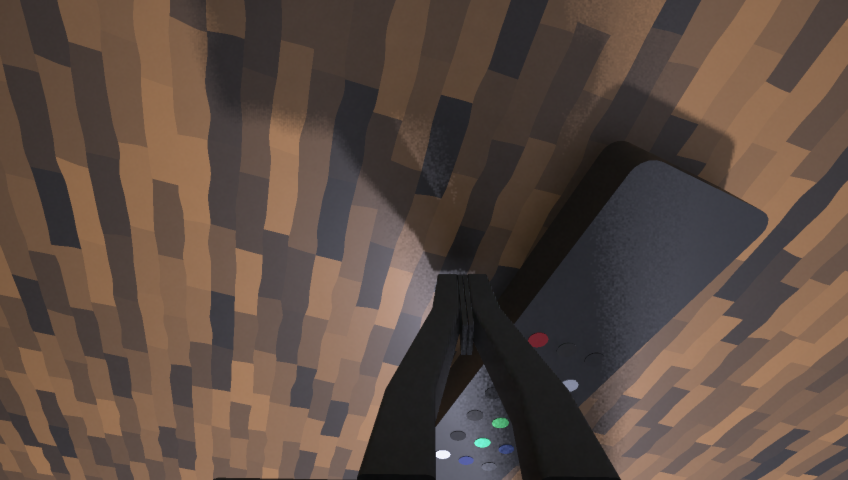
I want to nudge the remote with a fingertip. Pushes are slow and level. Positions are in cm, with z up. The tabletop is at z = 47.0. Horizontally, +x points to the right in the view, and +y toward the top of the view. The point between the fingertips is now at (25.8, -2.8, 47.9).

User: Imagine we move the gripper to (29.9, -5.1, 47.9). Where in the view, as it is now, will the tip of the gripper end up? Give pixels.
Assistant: (563, 337)

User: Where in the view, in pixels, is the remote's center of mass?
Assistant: (530, 363)

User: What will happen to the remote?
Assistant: It slides, and turns clockwise by about 20° (seen from above).
